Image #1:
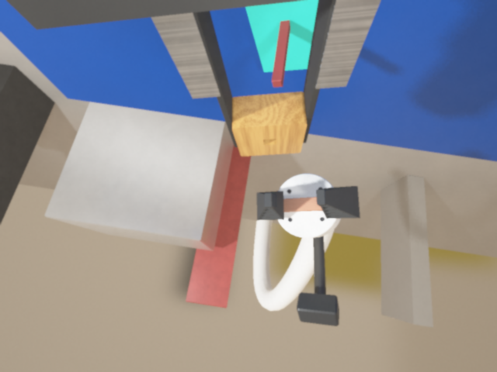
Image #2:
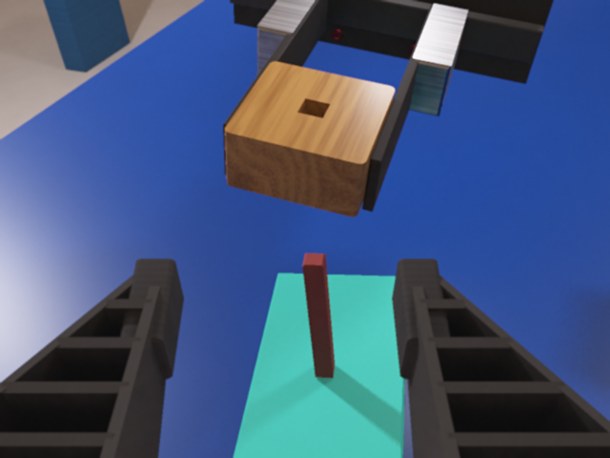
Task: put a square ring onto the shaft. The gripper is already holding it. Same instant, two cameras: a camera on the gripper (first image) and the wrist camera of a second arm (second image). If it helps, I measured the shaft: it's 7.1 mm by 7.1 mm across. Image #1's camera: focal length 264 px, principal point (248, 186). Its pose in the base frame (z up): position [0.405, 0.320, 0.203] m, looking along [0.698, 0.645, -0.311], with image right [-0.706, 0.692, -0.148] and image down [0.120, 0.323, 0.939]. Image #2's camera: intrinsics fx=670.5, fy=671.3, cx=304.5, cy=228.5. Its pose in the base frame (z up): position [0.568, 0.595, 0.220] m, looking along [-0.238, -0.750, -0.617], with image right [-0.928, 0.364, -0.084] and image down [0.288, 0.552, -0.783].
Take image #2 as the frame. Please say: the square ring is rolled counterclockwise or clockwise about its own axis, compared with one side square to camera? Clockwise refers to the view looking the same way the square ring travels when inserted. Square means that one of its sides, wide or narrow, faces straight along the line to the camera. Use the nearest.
Clockwise
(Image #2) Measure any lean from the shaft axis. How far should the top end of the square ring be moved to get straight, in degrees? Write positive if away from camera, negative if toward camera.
+7°
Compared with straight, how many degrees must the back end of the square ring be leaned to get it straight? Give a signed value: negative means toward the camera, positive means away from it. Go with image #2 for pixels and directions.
+7°
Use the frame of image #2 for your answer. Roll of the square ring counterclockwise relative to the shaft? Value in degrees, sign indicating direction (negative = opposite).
-10
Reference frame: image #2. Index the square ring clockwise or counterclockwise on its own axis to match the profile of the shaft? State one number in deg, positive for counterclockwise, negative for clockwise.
10
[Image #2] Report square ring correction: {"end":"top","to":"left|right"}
{"end":"top","to":"left"}
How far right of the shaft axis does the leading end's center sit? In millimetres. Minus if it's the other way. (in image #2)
1.8
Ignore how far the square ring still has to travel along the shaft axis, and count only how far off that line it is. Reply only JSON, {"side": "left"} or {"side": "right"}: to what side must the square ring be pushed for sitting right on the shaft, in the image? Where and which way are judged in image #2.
{"side": "left"}
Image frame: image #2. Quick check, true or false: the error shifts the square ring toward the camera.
False
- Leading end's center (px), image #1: (268, 113)
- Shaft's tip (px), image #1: (277, 84)
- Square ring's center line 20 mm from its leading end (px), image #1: (269, 141)
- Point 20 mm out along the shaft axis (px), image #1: (273, 107)
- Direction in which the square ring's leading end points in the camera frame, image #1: [-0.02, -0.96, 0.27]
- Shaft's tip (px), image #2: (313, 259)
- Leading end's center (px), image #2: (309, 161)
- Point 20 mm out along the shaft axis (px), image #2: (309, 211)
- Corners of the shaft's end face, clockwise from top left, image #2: (306, 253), (323, 253), (321, 265), (304, 264)
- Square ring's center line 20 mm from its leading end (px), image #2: (313, 108)
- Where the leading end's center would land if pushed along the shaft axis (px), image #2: (317, 238)
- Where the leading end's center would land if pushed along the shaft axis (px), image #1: (274, 73)
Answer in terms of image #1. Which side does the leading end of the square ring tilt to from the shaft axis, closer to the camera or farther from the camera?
Closer
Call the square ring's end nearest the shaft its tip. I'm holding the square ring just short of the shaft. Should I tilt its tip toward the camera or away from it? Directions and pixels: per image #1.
Away from the camera.
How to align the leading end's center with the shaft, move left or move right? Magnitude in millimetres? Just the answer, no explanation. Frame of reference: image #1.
Right, 3.1 mm
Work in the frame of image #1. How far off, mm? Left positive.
3.1 mm
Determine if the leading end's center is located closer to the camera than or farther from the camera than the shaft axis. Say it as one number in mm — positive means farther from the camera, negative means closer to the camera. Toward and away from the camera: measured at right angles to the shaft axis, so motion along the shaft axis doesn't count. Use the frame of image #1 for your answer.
-10.4
